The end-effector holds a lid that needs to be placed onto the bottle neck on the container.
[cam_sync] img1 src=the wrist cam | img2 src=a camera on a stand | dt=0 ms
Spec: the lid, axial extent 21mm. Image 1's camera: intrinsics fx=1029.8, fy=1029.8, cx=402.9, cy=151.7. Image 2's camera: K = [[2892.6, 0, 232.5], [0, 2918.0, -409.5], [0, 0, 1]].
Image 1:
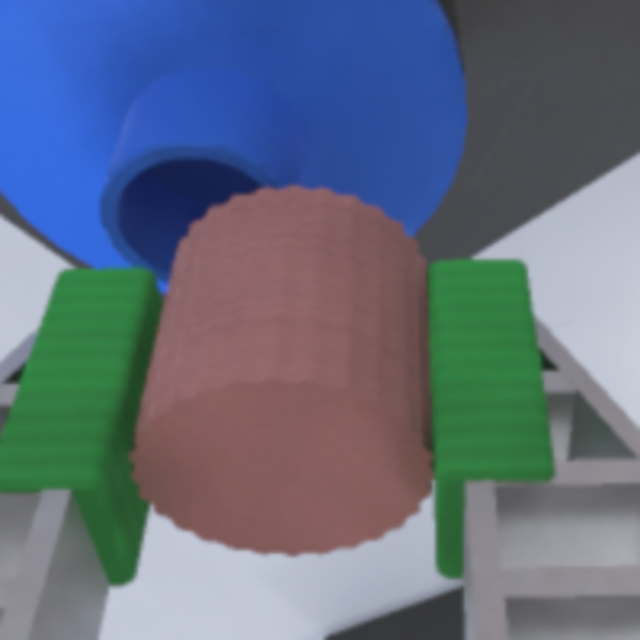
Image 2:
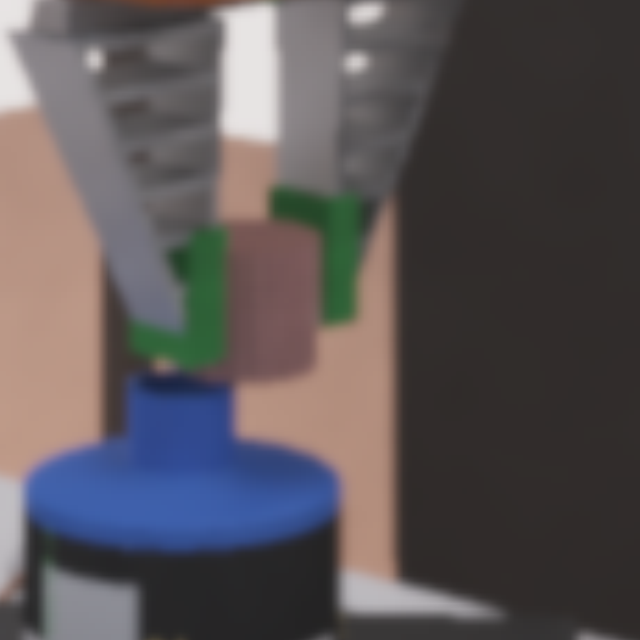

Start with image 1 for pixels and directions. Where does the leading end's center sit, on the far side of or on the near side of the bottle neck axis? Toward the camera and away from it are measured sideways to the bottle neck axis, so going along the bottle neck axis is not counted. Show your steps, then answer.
Image 1: leading end at (301, 281), bottle neck at (198, 221)
Image 2: leading end at (245, 362), bottle neck at (182, 381)
Let g be the gap along the axis, d the offset away from image 1's camera, and s the offset to the right in image 1
s ≈ 10.5 mm
In image 1 it looks 3.8 mm out along the axis: 0.66 g + 0.75 d - 0.06 s = 3.8
In image 2 it looks 3.1 mm out along the axis: 0.97 g - 0.21 d + 0.14 s = 3.1
Solving: g = 2.5 mm, d = 3.7 mm
Final answer: far side
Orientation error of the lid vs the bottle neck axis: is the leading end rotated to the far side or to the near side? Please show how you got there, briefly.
Leading end at (301, 281)
20 mm back along its center line: (285, 460)
If it were straight, that would be at (288, 453)
The difference has a component of 6.9 px to the far side
At about 7.76 px/mm, that's 6.9 / 7.76 = 0.9 mm
Its rear end leans asin(0.9 / 20) = 3° that way, so its leading end points to the near side
Final answer: near side
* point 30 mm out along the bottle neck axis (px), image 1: (142, 494)
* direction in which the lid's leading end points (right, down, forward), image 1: [-0.01, -0.63, 0.78]
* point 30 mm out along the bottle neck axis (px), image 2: (181, 201)
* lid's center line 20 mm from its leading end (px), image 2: (247, 244)
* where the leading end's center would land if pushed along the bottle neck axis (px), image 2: (246, 377)
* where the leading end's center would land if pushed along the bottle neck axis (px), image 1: (303, 263)
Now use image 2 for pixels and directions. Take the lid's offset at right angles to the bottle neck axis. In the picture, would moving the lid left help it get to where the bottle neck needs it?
Yes
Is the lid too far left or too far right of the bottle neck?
right
